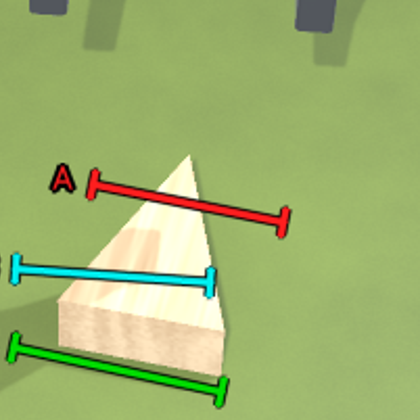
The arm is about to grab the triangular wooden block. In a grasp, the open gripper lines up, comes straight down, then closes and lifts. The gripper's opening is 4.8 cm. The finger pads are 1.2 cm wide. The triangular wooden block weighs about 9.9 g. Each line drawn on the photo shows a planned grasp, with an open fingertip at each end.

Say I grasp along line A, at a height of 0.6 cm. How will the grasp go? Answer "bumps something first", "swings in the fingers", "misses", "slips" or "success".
success
